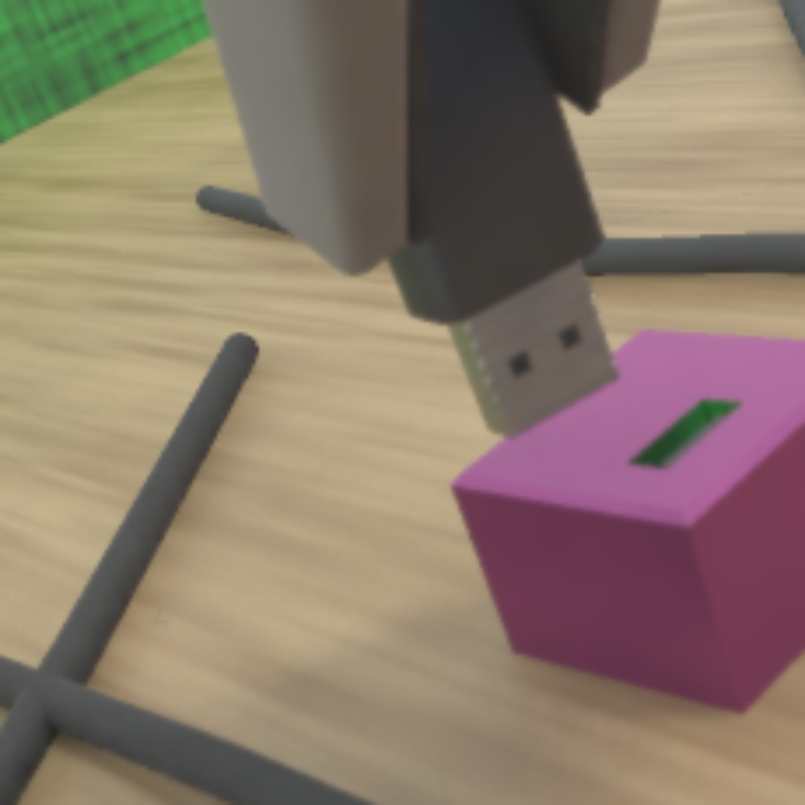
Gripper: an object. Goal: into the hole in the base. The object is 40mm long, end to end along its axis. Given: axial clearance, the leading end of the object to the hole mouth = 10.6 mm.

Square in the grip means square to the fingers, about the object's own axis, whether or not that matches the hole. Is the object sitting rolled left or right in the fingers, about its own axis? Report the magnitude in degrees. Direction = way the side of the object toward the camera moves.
9° left

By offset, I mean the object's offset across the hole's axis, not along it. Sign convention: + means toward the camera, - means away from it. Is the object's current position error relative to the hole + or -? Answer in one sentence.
The error is +.

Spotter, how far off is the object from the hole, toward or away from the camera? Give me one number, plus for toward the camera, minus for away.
+8.4 mm

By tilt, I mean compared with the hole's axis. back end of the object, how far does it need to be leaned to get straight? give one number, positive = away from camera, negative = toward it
-4°

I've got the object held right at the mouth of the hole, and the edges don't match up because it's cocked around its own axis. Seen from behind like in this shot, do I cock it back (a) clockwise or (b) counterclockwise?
b

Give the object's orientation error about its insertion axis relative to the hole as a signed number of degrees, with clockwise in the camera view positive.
17°

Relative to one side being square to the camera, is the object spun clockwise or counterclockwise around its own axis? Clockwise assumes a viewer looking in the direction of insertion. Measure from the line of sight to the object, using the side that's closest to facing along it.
counterclockwise

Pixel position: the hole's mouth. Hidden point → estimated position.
(685, 432)

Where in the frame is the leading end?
(554, 405)

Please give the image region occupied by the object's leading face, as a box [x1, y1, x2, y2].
[487, 372, 622, 441]

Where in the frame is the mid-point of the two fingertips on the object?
(461, 142)

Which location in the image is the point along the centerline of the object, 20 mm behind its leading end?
(476, 192)

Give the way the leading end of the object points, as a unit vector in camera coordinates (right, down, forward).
[0.35, 0.83, 0.44]

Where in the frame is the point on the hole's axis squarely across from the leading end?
(657, 333)

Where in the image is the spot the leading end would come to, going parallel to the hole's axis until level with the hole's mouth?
(587, 506)

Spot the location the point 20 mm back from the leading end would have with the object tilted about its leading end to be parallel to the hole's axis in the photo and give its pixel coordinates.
(485, 194)
